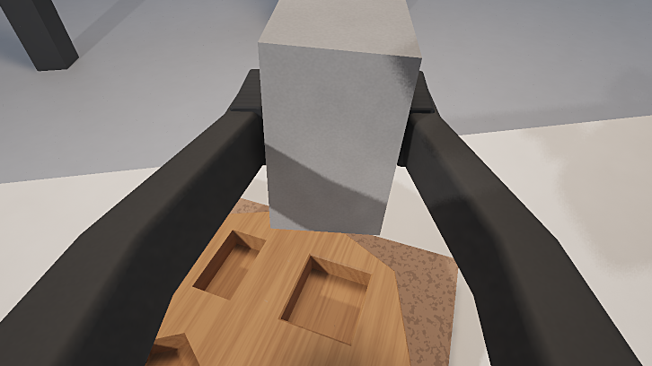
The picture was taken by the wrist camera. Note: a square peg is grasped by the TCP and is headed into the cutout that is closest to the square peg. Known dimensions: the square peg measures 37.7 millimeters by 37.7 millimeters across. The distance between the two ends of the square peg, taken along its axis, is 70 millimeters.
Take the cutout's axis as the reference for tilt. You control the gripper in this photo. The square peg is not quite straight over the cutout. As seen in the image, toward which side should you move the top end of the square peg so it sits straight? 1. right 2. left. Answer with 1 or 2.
2

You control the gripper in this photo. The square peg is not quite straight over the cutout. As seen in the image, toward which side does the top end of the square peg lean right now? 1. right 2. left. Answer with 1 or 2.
1

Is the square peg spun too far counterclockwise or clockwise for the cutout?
Counterclockwise

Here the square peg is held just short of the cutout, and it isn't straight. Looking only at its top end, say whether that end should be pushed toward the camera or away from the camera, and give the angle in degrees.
Away from the camera, 2°

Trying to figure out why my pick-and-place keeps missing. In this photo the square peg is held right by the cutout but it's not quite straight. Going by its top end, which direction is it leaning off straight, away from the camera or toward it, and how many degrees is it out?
Toward the camera, 2°

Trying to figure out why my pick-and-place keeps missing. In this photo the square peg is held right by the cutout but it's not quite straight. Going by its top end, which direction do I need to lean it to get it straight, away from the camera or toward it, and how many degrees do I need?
Away from the camera, 2°

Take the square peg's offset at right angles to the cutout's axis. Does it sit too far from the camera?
No.

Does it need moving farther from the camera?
Yes.

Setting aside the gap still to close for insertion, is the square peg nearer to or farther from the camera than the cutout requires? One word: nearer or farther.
nearer

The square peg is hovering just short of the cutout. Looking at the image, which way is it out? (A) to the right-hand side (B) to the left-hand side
A

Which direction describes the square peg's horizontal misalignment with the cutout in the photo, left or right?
Right

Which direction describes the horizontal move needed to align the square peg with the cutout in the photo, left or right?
Left
